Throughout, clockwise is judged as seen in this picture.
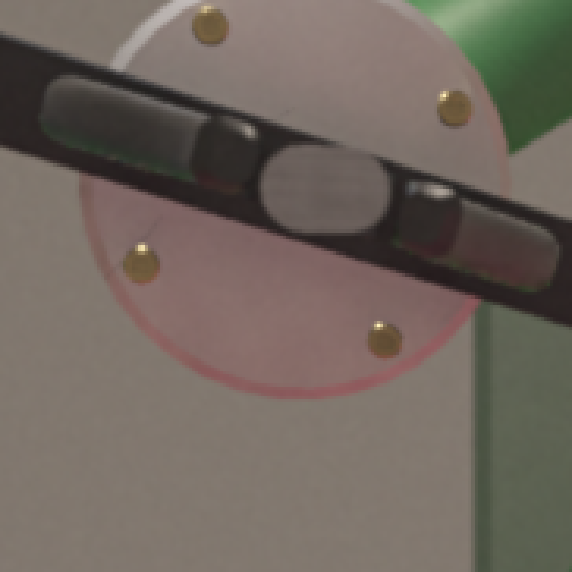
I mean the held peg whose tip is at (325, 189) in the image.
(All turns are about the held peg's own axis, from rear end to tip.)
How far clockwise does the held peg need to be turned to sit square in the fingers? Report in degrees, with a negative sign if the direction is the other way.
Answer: +17
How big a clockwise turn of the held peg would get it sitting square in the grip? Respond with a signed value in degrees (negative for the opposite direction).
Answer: +17
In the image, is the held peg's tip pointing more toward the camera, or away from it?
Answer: Toward
